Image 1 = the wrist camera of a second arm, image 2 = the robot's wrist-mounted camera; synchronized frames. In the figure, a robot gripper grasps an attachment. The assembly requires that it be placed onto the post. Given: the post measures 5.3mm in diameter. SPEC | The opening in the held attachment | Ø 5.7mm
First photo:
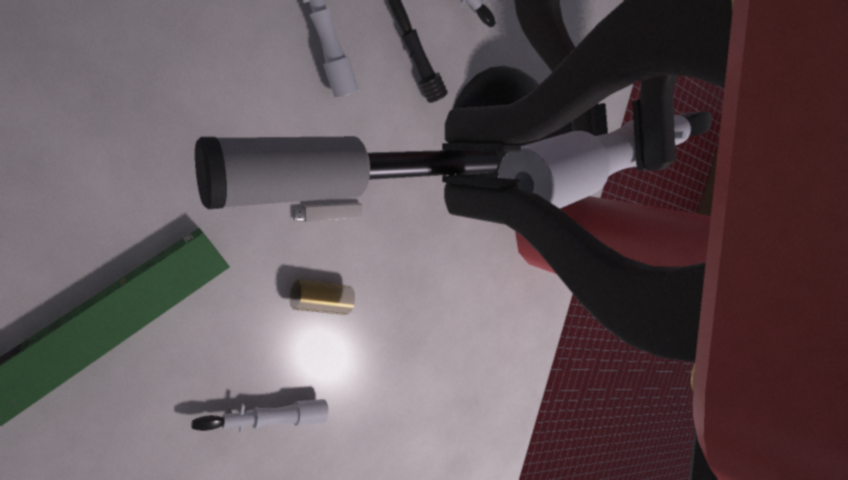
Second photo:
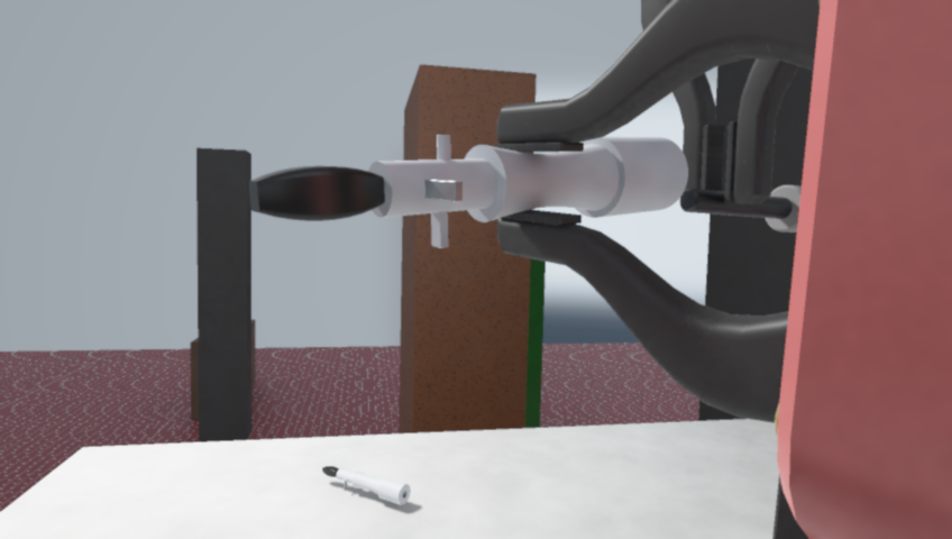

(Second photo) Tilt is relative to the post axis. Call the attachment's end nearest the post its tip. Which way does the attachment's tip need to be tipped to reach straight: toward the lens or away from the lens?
Toward the lens, by 10°.
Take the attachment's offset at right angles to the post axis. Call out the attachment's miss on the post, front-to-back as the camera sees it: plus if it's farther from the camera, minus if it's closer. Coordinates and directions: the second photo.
+5.4 mm
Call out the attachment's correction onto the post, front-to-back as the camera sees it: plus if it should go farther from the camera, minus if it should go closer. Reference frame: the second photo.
-5.4 mm
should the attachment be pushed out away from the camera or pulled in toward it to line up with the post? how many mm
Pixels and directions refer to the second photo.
pulled in toward the camera, 5.4 mm
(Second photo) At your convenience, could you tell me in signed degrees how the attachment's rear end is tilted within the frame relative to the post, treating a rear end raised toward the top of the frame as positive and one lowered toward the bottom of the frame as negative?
-6°
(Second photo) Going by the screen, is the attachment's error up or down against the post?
The error is up on the screen.
